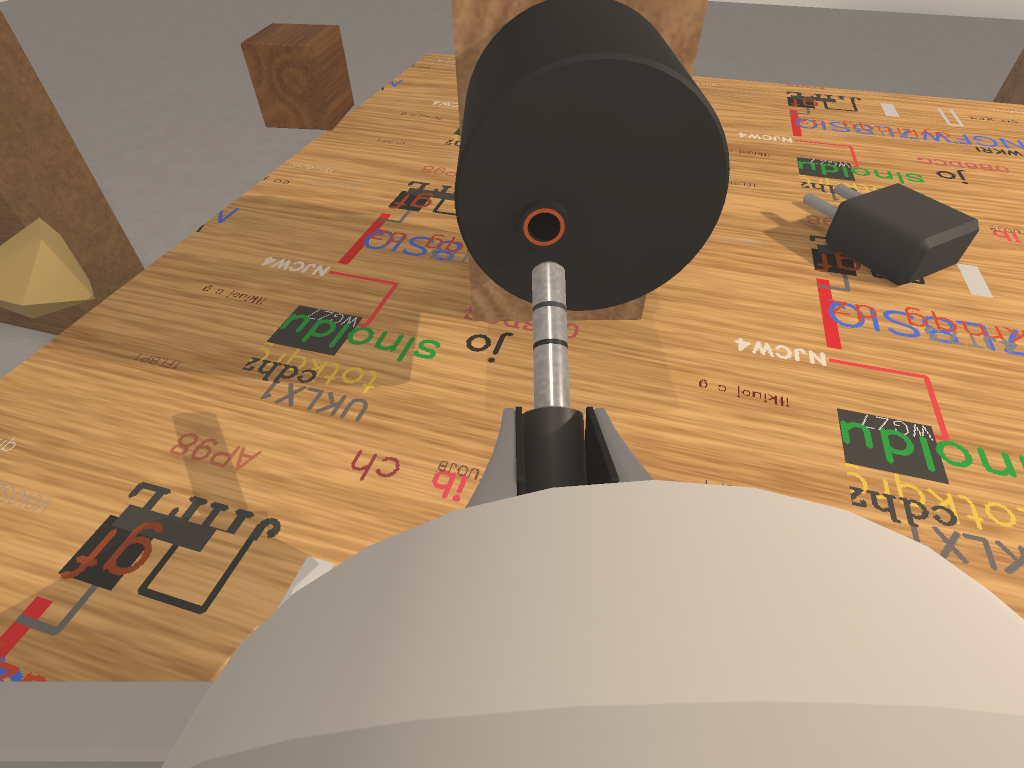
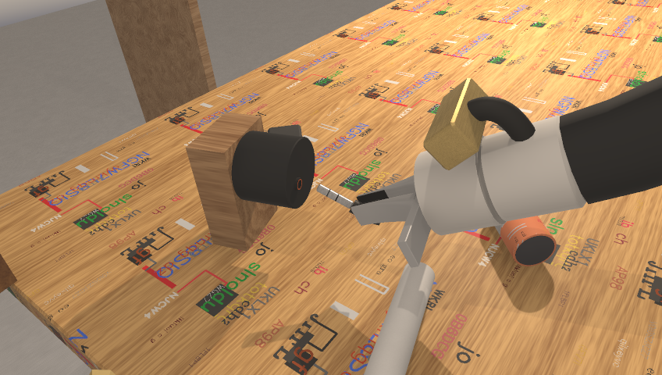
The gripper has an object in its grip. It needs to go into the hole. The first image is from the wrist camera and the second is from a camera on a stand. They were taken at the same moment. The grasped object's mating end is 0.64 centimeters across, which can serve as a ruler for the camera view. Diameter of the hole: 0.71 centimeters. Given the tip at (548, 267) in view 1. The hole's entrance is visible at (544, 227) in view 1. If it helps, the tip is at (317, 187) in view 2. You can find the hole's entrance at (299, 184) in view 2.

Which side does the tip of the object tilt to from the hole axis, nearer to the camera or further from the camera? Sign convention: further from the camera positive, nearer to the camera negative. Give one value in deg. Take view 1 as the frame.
-24
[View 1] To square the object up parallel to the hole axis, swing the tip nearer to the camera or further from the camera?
Further
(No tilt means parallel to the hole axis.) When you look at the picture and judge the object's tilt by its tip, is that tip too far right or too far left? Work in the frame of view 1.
The tip is too far right.
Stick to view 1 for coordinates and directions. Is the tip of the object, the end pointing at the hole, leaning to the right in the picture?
Yes
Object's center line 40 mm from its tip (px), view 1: (553, 473)
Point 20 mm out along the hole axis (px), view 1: (549, 282)
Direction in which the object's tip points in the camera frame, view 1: [0.00, -0.94, 0.35]
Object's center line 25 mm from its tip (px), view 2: (346, 202)
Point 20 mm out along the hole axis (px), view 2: (323, 188)
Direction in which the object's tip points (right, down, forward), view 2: [-0.88, -0.47, 0.07]
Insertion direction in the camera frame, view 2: [-0.93, -0.15, 0.32]
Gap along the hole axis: 1.52 cm
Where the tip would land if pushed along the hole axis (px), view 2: (299, 184)
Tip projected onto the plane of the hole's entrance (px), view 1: (544, 227)
